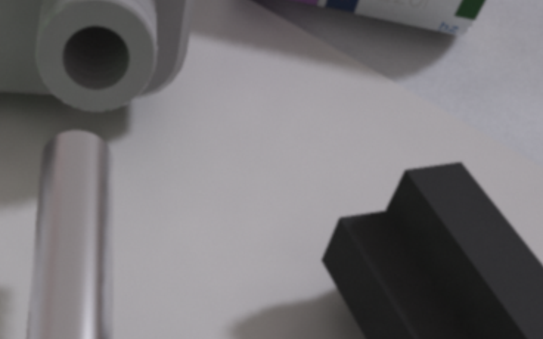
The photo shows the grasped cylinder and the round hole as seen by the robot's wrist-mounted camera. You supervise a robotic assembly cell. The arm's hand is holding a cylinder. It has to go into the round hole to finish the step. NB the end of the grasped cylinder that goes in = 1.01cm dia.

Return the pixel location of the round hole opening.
(95, 59)

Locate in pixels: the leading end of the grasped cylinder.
(77, 161)

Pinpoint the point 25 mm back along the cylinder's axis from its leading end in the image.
(71, 298)

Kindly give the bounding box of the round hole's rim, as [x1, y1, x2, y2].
[62, 26, 129, 89]

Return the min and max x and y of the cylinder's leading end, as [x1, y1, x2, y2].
[41, 130, 113, 190]

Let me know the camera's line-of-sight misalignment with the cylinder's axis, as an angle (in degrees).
38.3 deg

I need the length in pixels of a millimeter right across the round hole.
6.5

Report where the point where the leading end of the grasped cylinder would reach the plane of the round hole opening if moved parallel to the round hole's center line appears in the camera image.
(84, 66)

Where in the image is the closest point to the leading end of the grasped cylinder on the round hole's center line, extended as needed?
(90, 154)

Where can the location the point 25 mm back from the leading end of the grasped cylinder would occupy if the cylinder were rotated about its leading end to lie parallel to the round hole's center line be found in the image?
(67, 297)

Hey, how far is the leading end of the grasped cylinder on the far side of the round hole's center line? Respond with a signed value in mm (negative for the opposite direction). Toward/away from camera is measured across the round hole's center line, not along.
1

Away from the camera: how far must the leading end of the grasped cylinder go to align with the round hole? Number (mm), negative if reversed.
-1

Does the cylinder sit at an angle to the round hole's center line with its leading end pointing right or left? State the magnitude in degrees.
Left, 1.3 deg

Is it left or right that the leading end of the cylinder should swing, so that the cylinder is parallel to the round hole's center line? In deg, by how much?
Right, 1.3 deg

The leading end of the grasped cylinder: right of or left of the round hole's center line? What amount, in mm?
Left, 2 mm

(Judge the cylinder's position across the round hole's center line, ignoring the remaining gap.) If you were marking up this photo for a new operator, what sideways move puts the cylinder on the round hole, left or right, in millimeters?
Right, 2 mm
